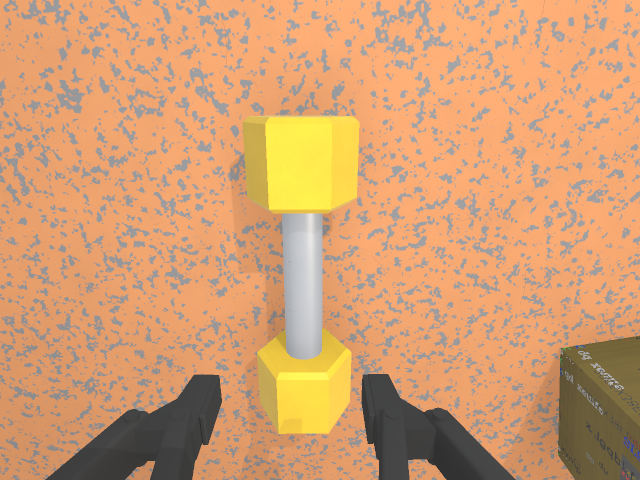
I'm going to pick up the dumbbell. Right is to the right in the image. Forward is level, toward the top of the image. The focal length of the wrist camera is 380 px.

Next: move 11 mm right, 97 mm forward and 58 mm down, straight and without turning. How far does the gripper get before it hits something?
All the way
